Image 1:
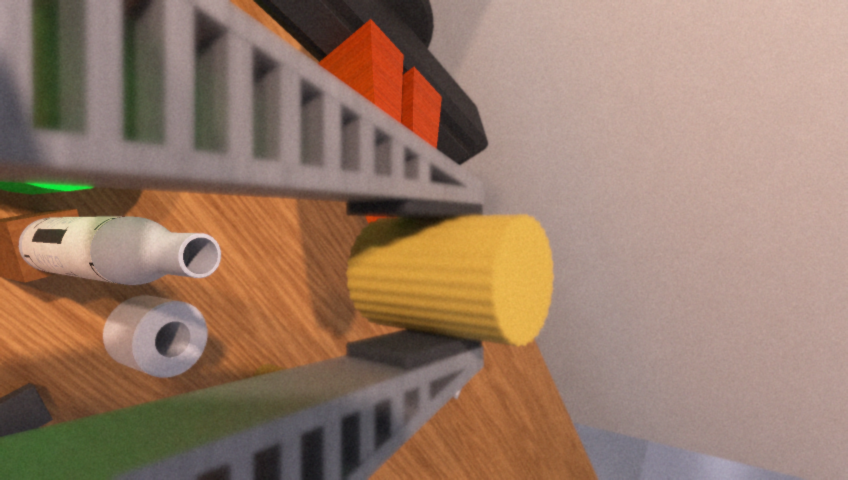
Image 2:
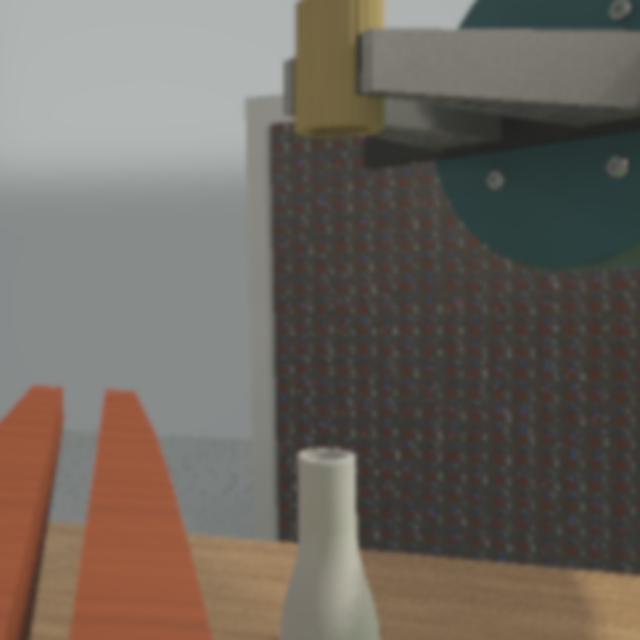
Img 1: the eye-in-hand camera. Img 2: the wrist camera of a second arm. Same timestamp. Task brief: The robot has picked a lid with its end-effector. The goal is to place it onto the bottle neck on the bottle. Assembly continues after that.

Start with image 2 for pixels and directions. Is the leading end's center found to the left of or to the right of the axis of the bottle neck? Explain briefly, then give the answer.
Leading end at (338,130), bottle neck at (325,455)
Gap along the axis ≈ 69.1 mm
Pushed straight on, it lands at (344,452)
Its miss has a component of 18.4 px right
Scale that way ≈ 4.74 px/mm
Offset = 18.4 / 4.74 = 3.9 mm
So: right

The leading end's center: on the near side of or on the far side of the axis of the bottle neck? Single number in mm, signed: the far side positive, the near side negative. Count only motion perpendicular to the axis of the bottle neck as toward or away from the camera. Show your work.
Image 2: leading end at (338,130), bottle neck at (325,455)
Image 1: leading end at (386,270), bottle neck at (200,255)
Let g be the gap along the axis, d the offset away from image 2's camera, and s the offset to the right in image 2
s ≈ 3.9 mm
In image 2 it looks 67.9 mm out along the axis: 0.97 g + 0.23 d = 67.9
In image 1 it looks 0.2 mm across the axis (down is positive): 0.83 d - 0.55 s = 0.2
Solving: g = 69.3 mm, d = 2.8 mm
So: 2.8
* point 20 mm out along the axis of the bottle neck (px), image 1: (245,259)
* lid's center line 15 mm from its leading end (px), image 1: (457,275)
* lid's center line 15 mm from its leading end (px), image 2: (339,59)
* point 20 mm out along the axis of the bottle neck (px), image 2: (324,362)
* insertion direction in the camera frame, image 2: [0.03, 1.00, 0.05]
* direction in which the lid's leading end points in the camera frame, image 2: [0.01, 1.00, 0.05]
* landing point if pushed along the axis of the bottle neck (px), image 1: (183,255)

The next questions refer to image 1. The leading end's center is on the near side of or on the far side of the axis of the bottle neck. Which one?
near side

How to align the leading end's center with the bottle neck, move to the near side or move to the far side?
far side
